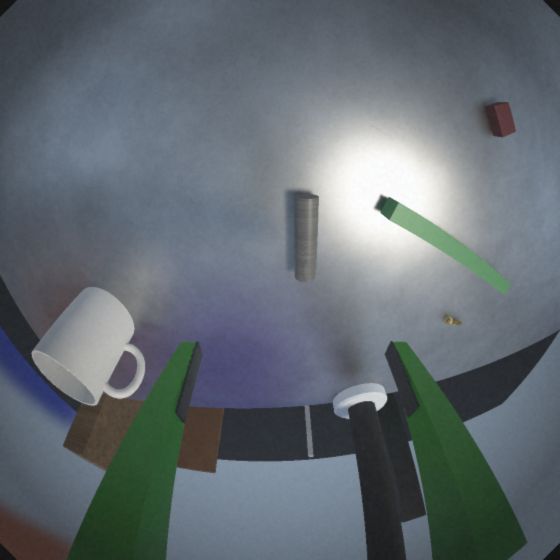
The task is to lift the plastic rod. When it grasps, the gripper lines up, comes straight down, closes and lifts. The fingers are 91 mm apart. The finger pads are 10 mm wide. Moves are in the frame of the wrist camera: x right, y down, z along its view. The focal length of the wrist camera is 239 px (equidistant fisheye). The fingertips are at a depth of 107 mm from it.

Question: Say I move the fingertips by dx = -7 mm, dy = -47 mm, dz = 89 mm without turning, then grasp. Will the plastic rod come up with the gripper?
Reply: No

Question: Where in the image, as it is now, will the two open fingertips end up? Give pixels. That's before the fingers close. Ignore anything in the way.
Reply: (226, 262) and (335, 264)

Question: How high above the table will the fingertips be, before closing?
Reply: 17 mm

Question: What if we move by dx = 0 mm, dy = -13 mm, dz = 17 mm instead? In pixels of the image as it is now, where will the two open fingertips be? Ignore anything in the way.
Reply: (209, 316) and (376, 317)

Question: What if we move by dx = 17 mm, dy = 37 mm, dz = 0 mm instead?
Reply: (240, 417) and (406, 407)

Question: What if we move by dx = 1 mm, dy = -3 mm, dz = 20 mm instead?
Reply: (213, 333) and (374, 333)

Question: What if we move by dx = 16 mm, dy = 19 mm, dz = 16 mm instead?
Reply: (239, 374) and (396, 369)

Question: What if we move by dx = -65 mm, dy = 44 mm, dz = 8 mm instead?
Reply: (118, 399) and (258, 420)

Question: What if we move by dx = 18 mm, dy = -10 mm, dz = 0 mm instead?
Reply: (237, 328) and (418, 325)

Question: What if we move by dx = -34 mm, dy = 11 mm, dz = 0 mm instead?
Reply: (144, 361) and (321, 372)

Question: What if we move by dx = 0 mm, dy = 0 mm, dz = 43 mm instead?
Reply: (222, 329) and (360, 330)
